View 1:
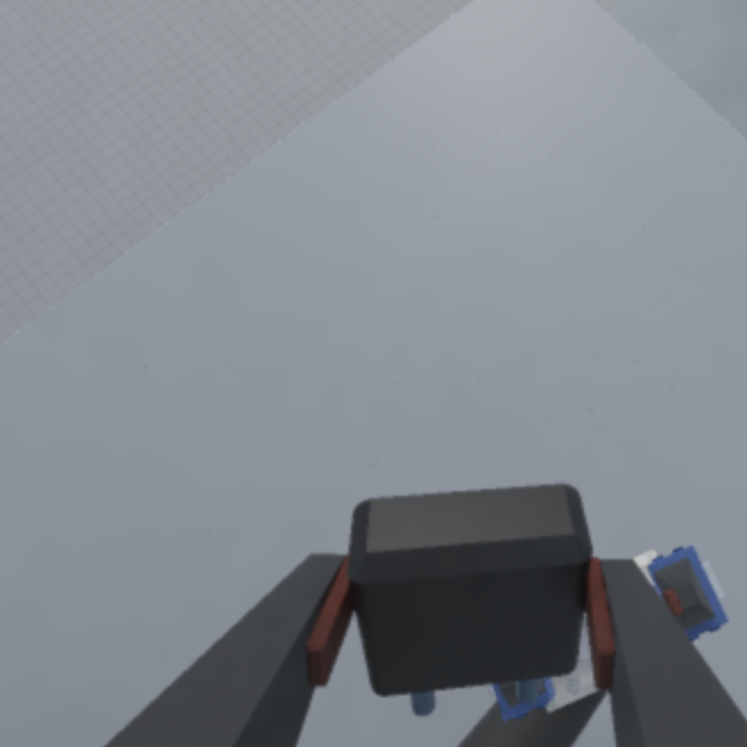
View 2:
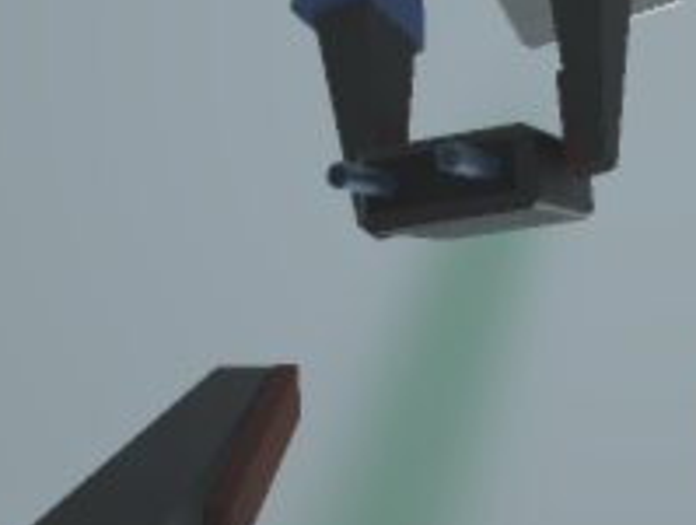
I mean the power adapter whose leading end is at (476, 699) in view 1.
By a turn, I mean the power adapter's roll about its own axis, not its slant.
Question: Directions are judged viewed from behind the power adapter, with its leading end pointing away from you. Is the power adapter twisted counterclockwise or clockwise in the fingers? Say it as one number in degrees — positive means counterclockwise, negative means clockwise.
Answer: 7

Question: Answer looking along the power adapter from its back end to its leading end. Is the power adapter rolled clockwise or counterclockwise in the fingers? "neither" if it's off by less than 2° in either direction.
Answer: Counterclockwise

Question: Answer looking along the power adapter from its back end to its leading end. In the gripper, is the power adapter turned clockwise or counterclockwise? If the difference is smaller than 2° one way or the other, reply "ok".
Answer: Counterclockwise
